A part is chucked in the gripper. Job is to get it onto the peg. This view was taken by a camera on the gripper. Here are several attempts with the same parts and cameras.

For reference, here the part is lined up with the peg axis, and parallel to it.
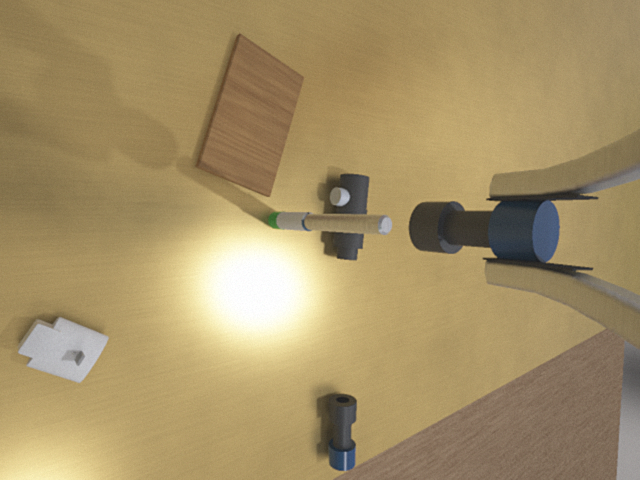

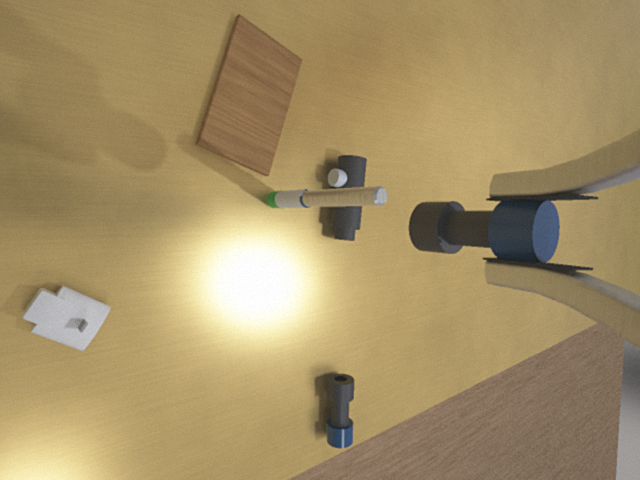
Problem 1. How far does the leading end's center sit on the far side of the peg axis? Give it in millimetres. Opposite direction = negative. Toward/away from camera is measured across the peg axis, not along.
-2
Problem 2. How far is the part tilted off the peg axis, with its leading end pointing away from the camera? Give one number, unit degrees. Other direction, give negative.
0
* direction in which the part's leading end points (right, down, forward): [-0.62, -0.06, 0.79]

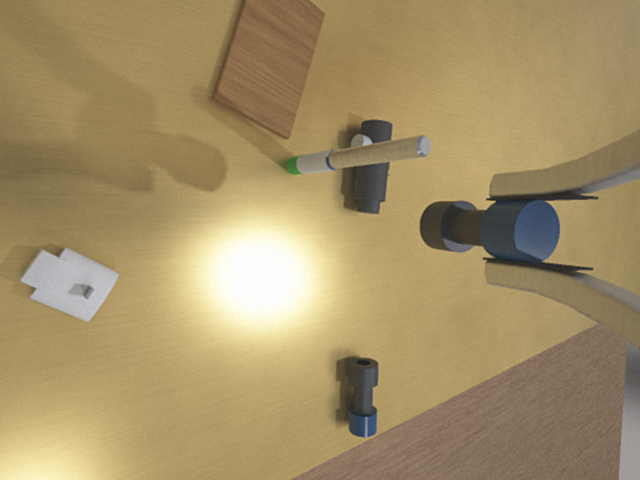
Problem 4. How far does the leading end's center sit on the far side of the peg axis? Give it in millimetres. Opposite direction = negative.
4
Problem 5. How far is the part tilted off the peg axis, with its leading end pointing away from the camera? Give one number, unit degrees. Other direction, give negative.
16
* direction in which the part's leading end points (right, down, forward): [-0.37, -0.08, 0.92]

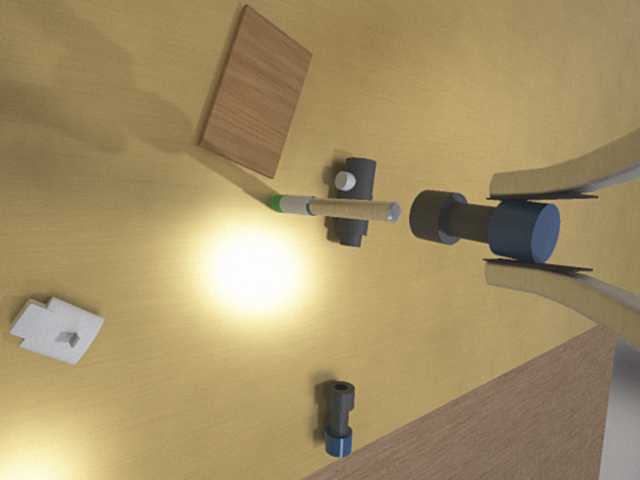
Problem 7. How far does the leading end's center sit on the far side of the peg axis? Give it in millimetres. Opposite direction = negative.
2
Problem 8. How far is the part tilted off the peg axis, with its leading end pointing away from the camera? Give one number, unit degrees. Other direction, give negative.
0
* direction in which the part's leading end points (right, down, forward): [-0.61, -0.18, 0.77]

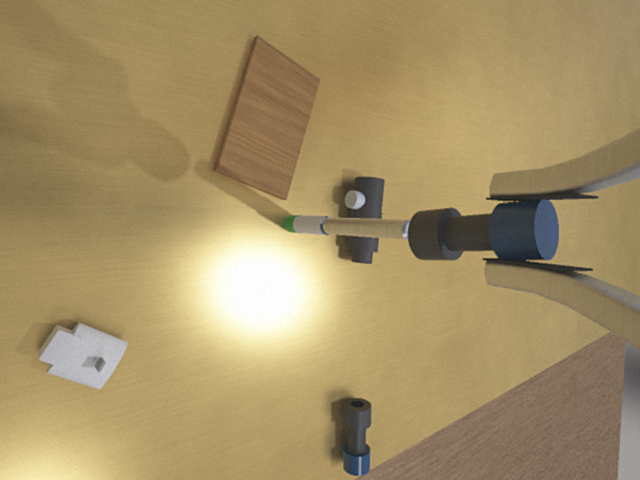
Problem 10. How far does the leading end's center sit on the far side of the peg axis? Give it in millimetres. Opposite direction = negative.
-7
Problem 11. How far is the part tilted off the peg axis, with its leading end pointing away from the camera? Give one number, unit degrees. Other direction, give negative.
-2
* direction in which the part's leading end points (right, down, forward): [-0.64, 0.03, 0.77]

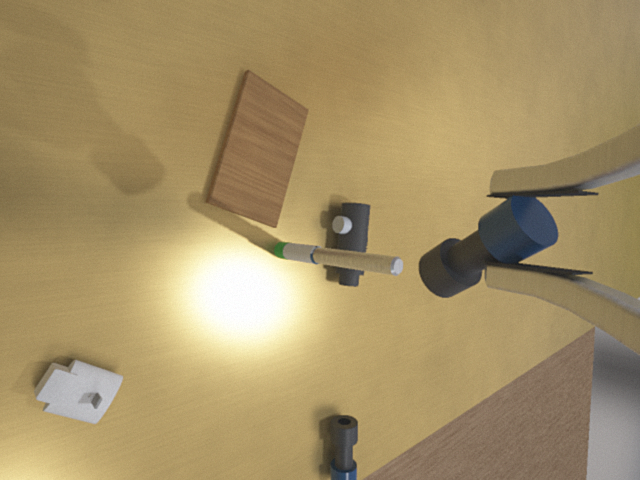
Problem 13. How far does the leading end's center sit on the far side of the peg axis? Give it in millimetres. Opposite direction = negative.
-6
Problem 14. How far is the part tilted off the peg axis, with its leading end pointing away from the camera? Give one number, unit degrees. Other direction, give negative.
18
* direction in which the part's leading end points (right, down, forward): [-0.41, 0.45, 0.79]

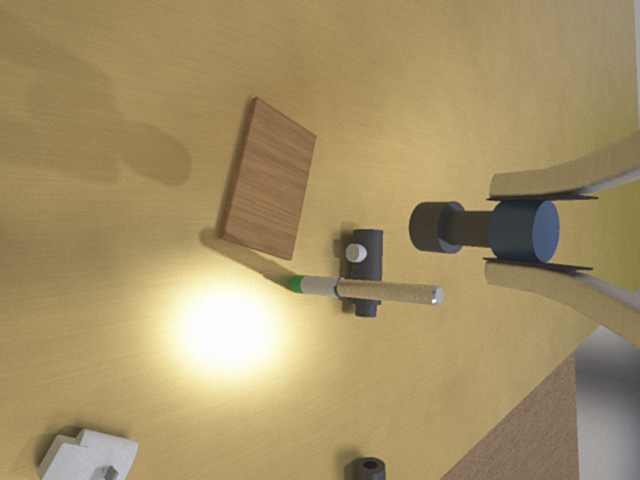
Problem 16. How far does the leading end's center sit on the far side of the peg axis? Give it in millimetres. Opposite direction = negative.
-15
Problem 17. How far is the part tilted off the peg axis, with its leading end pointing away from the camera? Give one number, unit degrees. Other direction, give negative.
6
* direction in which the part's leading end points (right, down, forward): [-0.62, -0.06, 0.79]

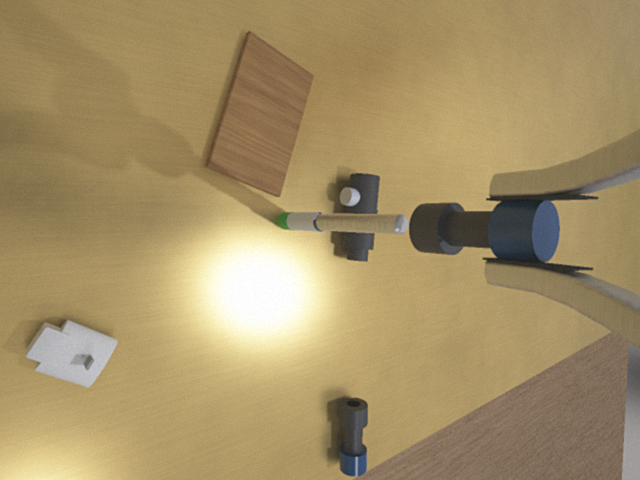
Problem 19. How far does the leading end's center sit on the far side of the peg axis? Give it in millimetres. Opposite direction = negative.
-2
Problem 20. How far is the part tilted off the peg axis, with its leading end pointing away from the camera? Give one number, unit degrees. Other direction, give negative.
0
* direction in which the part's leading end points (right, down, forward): [-0.61, -0.05, 0.79]
